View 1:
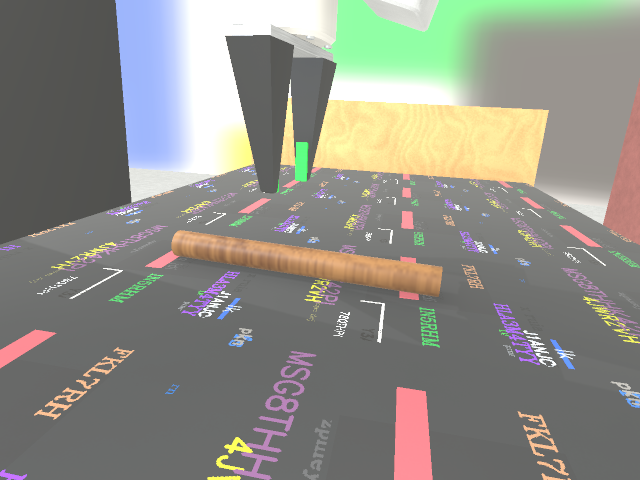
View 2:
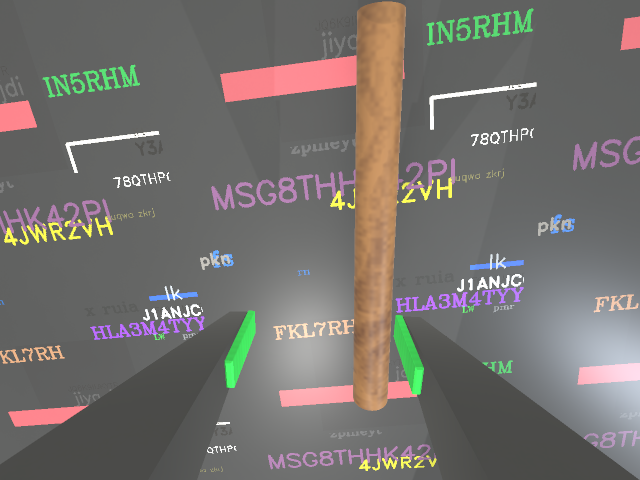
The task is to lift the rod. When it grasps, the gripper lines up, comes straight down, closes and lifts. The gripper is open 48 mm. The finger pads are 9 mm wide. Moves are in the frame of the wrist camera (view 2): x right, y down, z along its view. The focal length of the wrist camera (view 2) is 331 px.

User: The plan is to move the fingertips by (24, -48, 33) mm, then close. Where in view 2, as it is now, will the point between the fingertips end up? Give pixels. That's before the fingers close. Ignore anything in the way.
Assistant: (377, 197)

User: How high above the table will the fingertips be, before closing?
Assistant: 7 mm

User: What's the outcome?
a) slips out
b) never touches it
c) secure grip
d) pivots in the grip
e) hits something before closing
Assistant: c
